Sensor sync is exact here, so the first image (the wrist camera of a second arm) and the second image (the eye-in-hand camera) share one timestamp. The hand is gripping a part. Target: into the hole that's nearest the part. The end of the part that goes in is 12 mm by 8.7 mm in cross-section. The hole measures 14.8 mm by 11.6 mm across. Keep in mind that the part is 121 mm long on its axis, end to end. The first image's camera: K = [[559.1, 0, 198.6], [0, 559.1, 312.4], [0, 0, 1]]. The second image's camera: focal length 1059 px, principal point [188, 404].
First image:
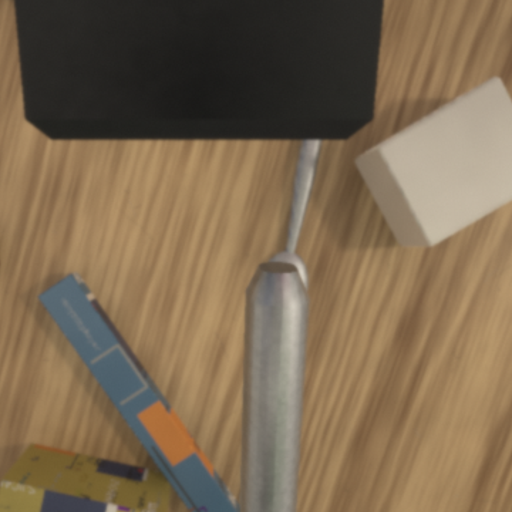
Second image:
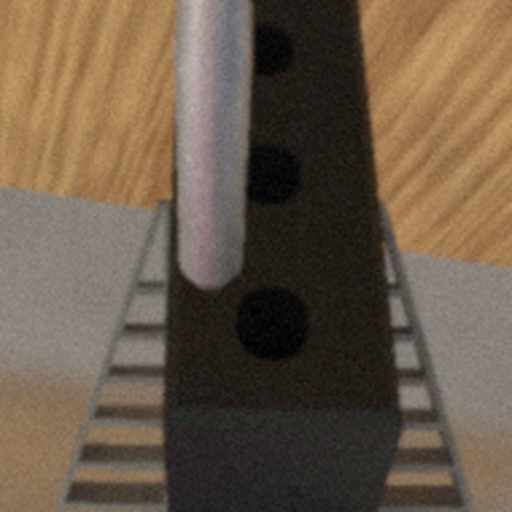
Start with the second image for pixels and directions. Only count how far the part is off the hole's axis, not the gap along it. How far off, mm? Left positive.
10 mm
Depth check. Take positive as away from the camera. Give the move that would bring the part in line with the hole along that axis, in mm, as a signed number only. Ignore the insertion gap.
+4
